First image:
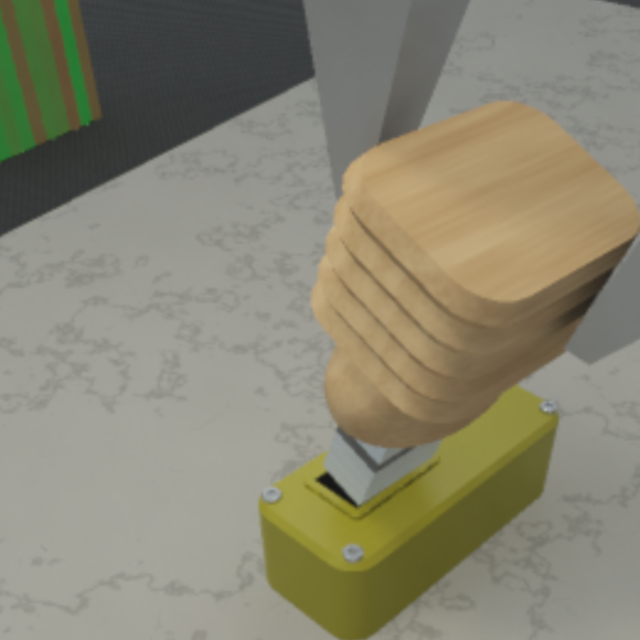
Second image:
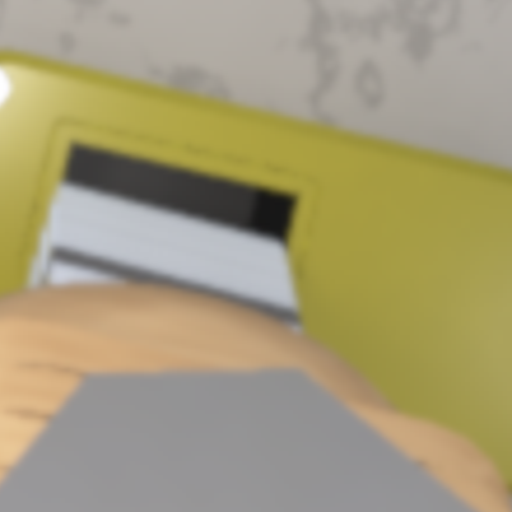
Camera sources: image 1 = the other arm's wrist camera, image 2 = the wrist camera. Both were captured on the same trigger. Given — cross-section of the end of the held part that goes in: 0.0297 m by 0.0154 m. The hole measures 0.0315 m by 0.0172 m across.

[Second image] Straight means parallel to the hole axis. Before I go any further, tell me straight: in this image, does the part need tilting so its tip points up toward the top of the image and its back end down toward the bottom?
No

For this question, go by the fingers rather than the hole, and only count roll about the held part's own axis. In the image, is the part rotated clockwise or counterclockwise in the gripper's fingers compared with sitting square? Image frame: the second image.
clockwise

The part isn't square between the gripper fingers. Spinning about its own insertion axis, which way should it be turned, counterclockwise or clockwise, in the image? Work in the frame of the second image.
counterclockwise

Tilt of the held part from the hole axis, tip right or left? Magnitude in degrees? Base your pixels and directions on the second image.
6 degrees right

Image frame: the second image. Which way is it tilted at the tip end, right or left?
right

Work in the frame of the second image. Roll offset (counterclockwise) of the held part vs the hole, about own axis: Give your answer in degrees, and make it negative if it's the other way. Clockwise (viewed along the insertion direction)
-2

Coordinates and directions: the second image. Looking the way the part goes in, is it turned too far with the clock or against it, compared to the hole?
With it

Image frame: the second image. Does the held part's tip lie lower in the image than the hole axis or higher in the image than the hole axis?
lower
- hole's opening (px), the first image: (373, 468)
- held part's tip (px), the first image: (378, 463)
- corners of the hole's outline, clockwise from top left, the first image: (313, 479), (388, 430), (430, 456), (356, 509)
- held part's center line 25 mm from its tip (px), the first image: (403, 411)
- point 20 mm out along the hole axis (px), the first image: (374, 413)
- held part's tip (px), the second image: (153, 263)
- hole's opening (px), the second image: (171, 231)
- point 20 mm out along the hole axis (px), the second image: (194, 251)
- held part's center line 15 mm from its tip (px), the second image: (156, 322)
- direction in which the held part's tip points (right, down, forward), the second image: [-0.02, -0.26, 0.97]
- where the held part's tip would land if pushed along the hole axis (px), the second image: (147, 257)
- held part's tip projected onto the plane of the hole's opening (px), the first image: (377, 478)

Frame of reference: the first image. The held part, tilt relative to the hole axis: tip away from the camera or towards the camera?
away

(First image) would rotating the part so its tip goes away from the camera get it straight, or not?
no

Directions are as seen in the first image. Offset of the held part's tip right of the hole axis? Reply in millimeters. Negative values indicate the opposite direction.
1.4

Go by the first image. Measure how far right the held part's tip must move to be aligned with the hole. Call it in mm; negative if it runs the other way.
-1.4
